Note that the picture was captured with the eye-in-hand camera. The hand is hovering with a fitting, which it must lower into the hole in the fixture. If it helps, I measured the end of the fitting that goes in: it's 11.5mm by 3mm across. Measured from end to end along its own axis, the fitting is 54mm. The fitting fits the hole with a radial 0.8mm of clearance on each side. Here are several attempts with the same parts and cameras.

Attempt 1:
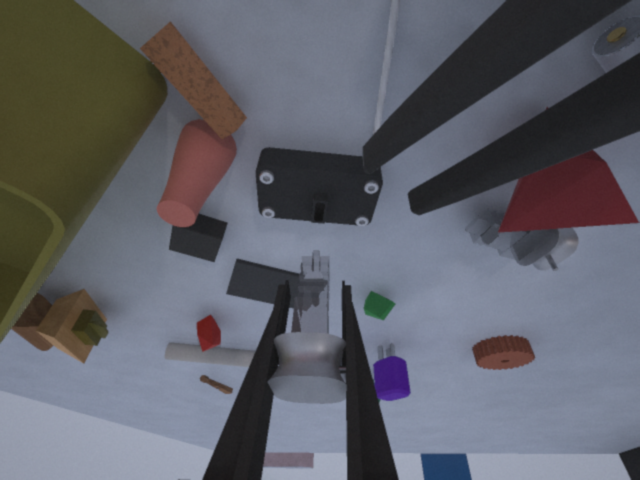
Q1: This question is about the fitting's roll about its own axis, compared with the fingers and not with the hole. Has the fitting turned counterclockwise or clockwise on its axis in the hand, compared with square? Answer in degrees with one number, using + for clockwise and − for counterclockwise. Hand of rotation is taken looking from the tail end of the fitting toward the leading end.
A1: 0
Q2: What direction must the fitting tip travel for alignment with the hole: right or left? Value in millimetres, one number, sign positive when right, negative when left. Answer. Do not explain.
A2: 0.0
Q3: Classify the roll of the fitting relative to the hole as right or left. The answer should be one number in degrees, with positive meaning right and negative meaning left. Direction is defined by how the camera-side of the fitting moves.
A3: -7
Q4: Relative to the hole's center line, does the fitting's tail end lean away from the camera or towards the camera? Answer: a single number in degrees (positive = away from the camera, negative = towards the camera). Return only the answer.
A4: 0
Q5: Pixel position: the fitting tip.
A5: (316, 257)

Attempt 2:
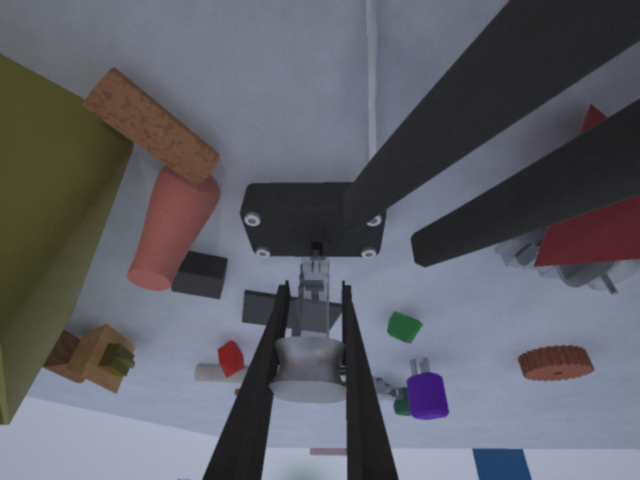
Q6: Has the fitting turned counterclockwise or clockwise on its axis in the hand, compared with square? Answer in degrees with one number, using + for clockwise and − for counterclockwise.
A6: 0
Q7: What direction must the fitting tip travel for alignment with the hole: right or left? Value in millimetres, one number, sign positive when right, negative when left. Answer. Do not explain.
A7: 0.0
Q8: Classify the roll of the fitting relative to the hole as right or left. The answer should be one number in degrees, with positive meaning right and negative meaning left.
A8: 0
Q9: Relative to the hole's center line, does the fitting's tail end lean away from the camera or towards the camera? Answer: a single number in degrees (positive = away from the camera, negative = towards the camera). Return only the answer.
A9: 0
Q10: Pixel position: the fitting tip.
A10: (316, 257)

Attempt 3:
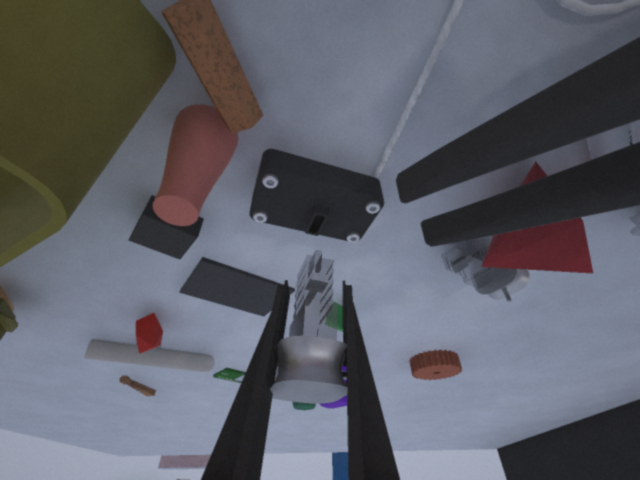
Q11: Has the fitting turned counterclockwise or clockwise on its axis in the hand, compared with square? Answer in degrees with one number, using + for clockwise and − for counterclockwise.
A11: 20
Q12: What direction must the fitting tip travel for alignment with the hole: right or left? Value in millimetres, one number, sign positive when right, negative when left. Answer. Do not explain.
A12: 0.5
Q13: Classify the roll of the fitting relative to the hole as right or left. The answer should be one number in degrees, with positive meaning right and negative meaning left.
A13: -2
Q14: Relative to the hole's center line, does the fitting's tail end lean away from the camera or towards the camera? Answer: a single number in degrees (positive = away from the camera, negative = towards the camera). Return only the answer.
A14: 2
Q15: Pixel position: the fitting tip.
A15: (315, 257)

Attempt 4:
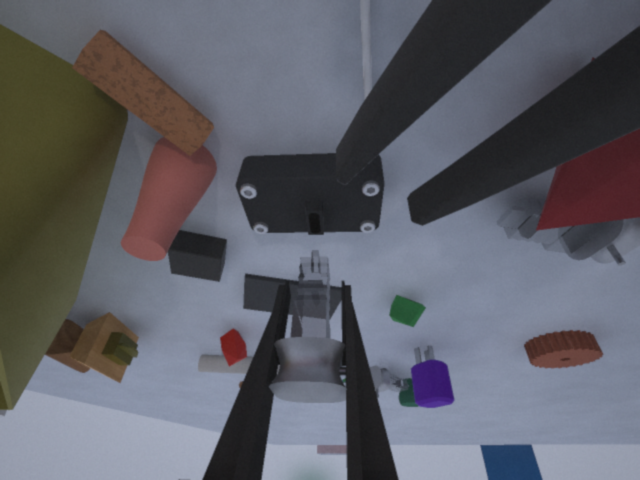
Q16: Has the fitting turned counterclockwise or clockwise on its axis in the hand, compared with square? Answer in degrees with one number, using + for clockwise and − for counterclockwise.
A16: -2
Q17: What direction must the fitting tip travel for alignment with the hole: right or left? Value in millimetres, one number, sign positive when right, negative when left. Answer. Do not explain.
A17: -1.6
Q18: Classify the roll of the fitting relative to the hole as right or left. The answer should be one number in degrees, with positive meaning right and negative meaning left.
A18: -1
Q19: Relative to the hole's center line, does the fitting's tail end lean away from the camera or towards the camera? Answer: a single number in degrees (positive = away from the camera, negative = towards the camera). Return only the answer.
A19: 0
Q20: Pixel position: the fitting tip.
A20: (316, 257)

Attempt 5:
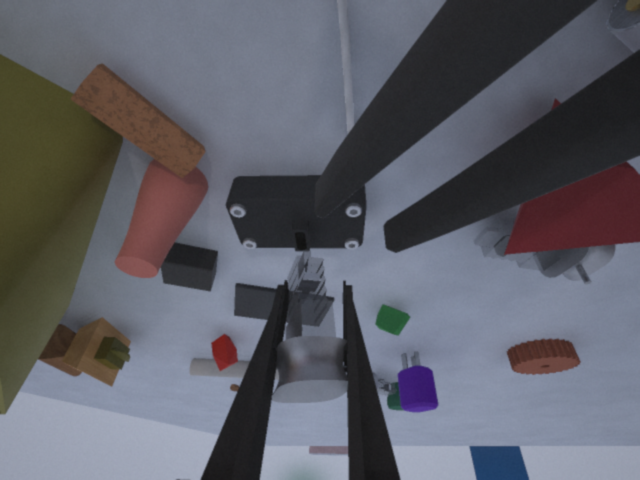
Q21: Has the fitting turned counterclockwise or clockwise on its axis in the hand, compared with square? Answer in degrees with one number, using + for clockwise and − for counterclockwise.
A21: 20
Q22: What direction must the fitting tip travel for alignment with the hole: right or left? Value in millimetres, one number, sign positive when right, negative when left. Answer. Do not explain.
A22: -2.1
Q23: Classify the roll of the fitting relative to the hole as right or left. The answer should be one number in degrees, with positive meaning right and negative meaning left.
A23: 20
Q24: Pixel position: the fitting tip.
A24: (304, 257)

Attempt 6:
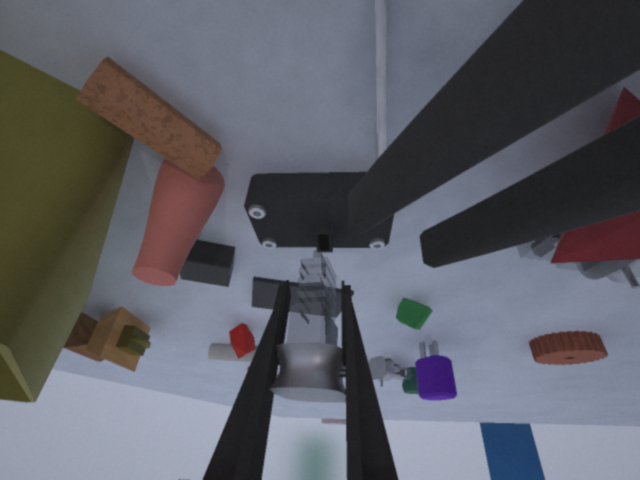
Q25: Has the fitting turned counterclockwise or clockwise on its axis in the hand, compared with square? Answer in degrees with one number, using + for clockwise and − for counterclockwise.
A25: -12
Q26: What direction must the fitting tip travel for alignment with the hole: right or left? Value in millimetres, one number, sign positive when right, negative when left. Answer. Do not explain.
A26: 1.1
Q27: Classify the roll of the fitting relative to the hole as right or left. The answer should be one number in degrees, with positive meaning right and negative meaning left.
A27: -11
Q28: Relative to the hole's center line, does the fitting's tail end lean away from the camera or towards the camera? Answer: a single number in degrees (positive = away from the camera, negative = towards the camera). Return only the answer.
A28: 0
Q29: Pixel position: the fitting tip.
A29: (320, 256)
